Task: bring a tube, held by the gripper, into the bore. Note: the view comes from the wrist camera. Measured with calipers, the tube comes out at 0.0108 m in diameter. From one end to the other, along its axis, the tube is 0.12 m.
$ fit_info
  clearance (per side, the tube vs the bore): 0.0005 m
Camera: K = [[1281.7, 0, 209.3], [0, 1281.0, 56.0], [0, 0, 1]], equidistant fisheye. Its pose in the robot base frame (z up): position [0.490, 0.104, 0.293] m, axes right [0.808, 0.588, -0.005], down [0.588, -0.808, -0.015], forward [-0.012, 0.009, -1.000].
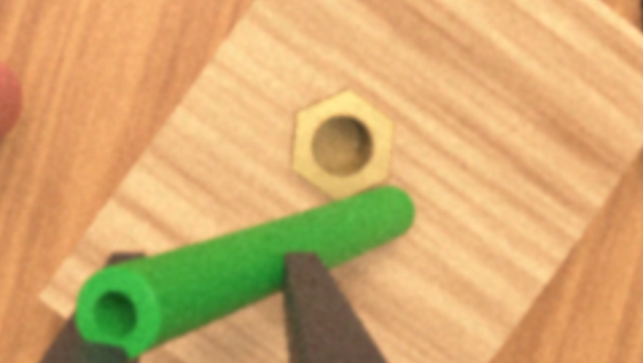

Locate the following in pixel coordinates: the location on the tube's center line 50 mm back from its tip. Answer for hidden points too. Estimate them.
(311, 242)
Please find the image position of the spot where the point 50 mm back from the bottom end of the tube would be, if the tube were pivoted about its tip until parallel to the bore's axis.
(431, 244)
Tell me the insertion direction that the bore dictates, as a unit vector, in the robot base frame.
[0.00, 0.00, -1.00]
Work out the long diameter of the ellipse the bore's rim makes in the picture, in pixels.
59 px
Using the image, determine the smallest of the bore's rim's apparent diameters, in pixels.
58 px
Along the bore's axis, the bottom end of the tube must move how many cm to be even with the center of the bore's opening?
Hard to tell when looking along the axis: roughly 0 to 2.5 cm. A side view would settle it.
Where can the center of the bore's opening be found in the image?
(343, 145)
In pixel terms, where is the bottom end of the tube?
(390, 212)
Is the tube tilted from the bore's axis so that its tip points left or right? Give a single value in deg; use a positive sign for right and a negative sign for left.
23
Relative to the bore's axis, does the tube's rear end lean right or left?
left
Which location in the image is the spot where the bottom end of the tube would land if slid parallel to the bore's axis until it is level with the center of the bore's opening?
(388, 211)
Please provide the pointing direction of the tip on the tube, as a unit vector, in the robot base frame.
[0.31, 0.22, -0.92]
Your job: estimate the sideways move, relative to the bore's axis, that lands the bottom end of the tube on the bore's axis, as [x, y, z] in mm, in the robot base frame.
[-15.4, 5.3, 0.0]
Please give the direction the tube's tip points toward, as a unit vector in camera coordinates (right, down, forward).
[0.39, 0.02, 0.92]
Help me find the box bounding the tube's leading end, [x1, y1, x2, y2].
[364, 185, 416, 238]
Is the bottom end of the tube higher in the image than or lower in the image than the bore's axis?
lower
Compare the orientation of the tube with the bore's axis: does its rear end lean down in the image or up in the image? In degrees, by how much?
0°
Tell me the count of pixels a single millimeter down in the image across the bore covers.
5.0
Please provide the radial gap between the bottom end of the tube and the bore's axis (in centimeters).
1.6 cm
